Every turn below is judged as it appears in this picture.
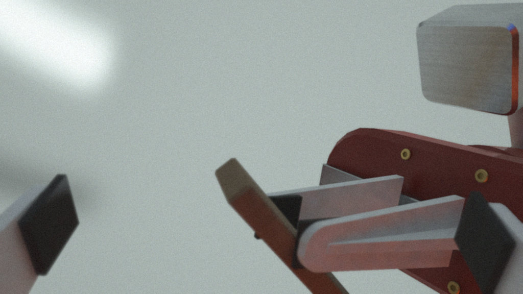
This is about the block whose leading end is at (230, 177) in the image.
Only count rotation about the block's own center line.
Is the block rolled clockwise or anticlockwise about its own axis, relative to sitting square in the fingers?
clockwise

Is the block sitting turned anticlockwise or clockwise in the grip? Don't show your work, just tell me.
clockwise
